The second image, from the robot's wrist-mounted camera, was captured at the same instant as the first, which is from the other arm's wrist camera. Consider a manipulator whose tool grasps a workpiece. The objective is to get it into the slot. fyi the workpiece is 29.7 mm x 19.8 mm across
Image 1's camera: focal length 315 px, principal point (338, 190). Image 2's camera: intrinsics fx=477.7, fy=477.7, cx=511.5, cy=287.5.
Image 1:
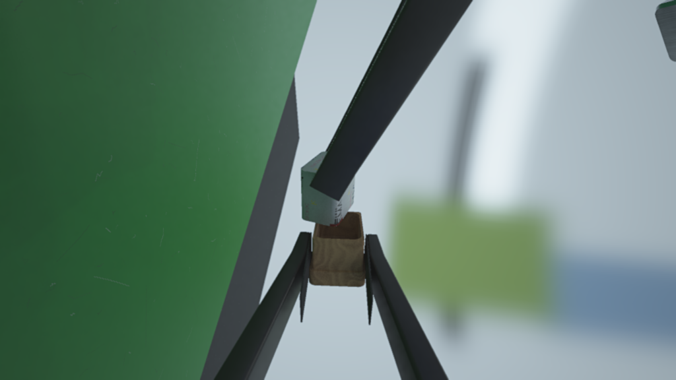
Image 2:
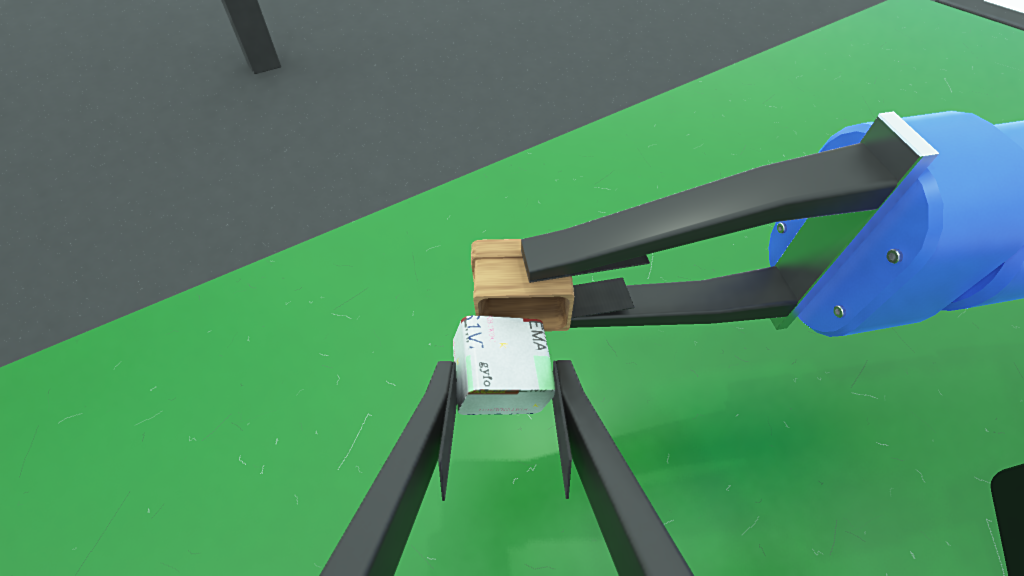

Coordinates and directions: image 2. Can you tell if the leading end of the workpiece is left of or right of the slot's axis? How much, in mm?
9.5 mm left
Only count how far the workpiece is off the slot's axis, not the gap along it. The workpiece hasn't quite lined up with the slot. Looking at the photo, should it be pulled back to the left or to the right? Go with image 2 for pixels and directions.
It should be pulled back to the right.
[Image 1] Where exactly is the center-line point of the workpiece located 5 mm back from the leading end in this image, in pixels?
(329, 201)
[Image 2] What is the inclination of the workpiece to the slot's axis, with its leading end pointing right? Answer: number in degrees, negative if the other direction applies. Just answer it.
-7
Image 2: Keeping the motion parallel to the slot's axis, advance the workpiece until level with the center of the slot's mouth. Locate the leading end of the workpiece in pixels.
(497, 323)
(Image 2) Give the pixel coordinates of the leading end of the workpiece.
(497, 332)
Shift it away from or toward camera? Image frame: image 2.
Toward
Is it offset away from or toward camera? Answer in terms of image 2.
Away
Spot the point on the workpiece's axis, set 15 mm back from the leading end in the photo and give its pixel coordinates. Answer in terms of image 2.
(502, 370)
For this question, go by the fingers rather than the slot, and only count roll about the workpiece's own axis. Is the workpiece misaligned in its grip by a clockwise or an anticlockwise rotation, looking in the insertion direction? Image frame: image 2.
Clockwise
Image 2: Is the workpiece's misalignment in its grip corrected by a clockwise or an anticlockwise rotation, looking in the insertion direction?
Anticlockwise
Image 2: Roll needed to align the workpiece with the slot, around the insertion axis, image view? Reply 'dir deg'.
ccw 19
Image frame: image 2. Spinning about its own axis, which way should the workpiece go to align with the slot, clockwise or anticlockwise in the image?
It should go anticlockwise.
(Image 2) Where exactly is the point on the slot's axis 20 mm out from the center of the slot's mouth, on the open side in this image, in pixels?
(525, 366)
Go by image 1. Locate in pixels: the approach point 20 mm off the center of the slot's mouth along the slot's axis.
(340, 186)
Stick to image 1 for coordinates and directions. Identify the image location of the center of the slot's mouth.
(338, 224)
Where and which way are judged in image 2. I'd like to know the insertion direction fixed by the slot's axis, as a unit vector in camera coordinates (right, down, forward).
[-0.01, -0.81, 0.58]
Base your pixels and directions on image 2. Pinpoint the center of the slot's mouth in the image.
(523, 314)
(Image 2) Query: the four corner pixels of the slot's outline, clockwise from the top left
(476, 298), (570, 296), (566, 329), (481, 331)
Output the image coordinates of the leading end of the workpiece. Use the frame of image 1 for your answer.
(328, 209)
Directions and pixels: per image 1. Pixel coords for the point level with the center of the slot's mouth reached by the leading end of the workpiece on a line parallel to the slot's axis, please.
(328, 216)
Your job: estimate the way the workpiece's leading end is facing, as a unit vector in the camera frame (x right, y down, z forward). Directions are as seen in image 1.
[-0.03, 0.90, 0.44]
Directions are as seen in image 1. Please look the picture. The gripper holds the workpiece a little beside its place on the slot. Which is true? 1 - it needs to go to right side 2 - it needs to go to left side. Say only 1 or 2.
1
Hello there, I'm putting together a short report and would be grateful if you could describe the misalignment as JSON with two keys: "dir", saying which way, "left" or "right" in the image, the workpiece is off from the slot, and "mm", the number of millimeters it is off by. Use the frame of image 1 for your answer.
{"dir": "left", "mm": 5.4}
